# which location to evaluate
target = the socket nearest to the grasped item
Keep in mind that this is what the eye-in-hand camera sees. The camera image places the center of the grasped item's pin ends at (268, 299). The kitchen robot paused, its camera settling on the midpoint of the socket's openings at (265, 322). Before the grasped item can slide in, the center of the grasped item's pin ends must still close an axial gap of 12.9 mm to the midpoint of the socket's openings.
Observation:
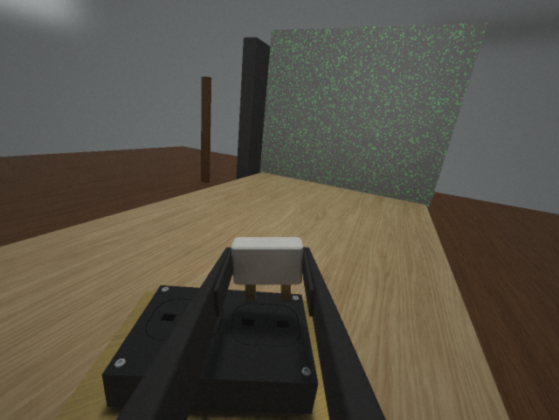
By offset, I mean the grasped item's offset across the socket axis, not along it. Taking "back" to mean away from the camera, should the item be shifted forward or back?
forward
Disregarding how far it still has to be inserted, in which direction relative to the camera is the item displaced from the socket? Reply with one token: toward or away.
away
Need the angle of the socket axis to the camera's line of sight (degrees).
46
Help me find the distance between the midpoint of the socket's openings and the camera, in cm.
17.5 cm
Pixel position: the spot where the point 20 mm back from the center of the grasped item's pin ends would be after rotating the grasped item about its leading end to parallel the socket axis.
(271, 272)
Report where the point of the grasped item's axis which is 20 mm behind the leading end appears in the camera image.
(267, 272)
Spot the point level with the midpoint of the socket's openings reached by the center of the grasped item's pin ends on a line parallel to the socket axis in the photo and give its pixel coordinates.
(266, 316)
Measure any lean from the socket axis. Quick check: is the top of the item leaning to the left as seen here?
Yes.
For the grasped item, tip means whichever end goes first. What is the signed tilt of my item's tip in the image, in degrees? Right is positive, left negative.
6°
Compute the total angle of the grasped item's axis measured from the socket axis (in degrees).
6
